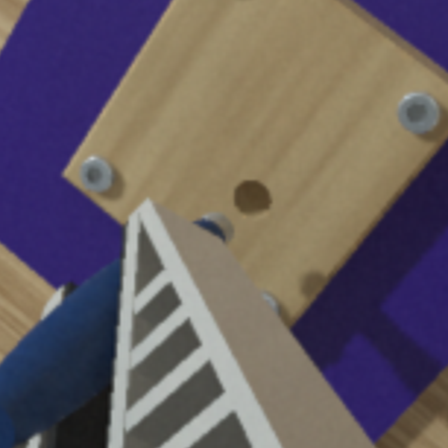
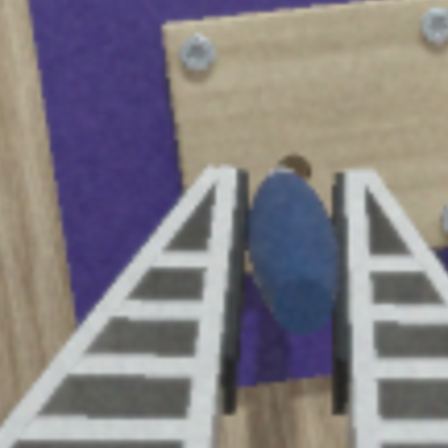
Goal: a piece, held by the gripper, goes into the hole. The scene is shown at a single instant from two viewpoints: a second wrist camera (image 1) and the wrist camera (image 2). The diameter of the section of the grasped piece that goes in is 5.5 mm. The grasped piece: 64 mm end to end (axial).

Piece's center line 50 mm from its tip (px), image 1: (57, 366)
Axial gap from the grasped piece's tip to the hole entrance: 11 mm
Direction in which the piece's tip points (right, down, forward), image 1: [0.36, -0.24, 0.90]
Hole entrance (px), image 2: (293, 172)
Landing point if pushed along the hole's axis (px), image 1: (241, 207)
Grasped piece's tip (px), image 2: (280, 182)
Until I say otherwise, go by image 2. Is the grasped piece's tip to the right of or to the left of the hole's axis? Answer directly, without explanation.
Left
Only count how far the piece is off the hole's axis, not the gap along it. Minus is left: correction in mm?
2 mm
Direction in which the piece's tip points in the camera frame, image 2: [-0.11, -0.11, 0.99]
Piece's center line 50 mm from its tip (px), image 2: (296, 267)
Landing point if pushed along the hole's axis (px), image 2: (279, 171)
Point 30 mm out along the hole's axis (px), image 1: (177, 263)
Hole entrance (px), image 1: (252, 199)
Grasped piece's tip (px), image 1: (217, 228)
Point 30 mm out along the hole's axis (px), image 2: (298, 209)
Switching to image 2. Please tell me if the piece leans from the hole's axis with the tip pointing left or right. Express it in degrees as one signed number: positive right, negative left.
-1
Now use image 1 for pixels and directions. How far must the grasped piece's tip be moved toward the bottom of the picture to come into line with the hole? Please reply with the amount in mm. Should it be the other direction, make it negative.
-2
